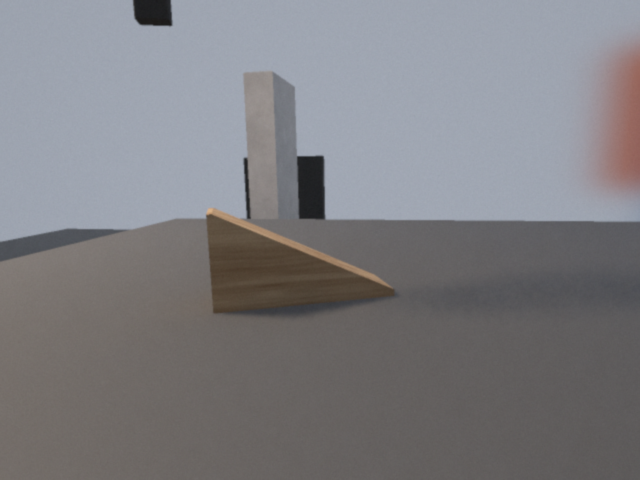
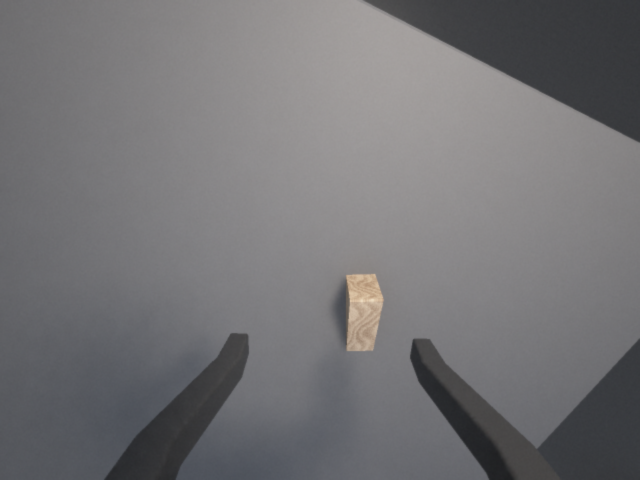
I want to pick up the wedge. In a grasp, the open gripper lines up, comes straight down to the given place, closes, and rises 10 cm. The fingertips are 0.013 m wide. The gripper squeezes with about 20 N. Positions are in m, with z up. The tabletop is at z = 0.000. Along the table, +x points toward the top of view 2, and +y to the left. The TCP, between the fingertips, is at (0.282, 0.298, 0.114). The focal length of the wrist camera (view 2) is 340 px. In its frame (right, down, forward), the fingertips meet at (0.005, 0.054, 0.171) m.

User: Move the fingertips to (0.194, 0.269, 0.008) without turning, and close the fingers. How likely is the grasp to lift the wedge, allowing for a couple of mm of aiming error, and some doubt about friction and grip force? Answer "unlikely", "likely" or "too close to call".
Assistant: too close to call

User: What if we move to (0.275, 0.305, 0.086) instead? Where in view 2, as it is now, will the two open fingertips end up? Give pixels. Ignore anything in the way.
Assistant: (248, 322) and (387, 326)

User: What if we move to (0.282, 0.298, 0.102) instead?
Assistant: (252, 329) and (405, 334)

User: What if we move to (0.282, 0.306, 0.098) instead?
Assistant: (240, 324) and (389, 329)

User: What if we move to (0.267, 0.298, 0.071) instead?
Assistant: (263, 318) and (391, 322)
